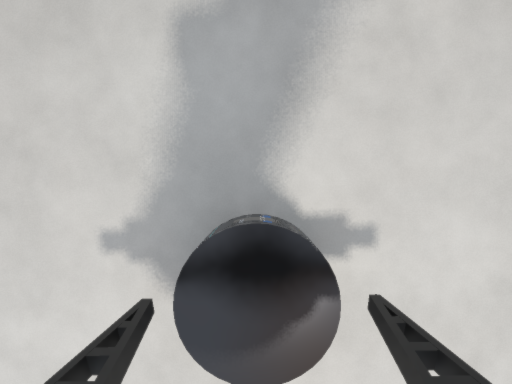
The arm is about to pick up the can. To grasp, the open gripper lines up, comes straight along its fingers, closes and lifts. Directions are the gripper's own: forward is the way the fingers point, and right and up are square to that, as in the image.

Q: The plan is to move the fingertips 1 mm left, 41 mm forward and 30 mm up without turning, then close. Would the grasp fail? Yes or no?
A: Yes
